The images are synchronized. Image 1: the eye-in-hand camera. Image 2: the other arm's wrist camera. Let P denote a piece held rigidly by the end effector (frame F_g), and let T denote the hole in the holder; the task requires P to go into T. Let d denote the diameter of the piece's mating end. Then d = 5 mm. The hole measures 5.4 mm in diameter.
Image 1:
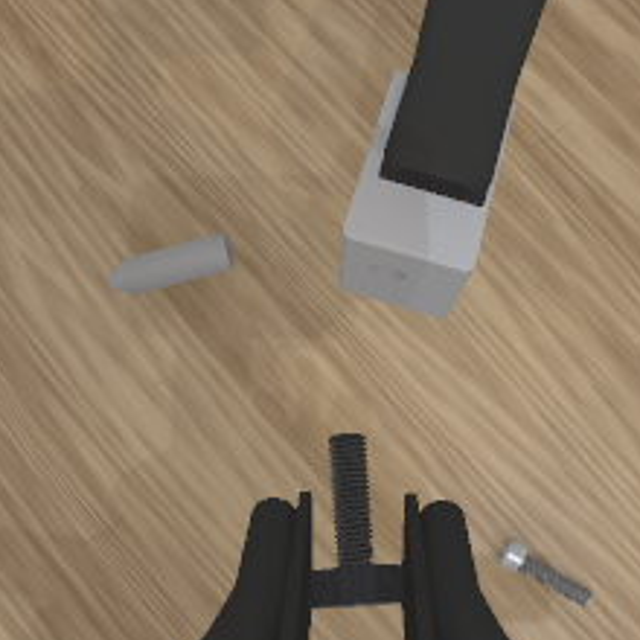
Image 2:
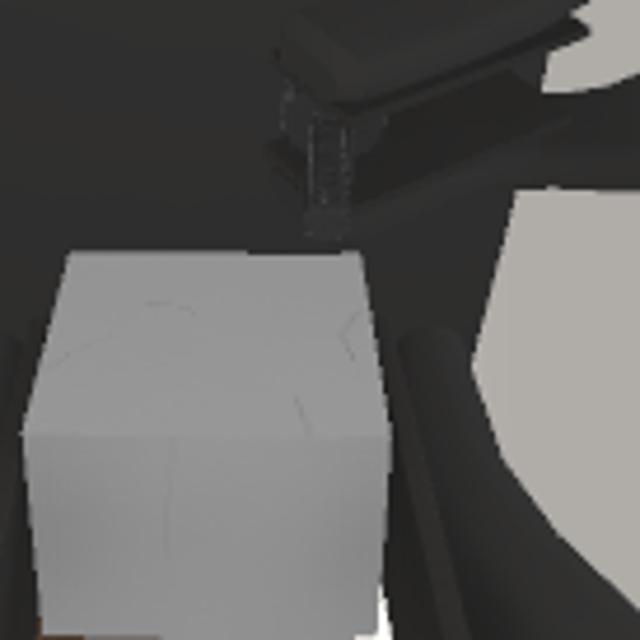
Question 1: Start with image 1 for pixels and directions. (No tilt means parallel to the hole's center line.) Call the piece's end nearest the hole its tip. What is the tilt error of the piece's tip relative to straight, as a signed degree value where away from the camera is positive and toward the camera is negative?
+6°

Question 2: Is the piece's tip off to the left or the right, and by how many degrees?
The left, 19°

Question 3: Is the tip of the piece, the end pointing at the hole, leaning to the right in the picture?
No

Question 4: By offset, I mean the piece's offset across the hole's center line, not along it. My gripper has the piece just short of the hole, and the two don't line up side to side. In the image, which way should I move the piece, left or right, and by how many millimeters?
Left, 0.9 mm

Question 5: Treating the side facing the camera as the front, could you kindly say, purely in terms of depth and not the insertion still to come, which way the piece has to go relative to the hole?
Toward the back

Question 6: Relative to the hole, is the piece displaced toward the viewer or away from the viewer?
Toward the viewer

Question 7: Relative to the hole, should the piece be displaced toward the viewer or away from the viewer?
Away from the viewer
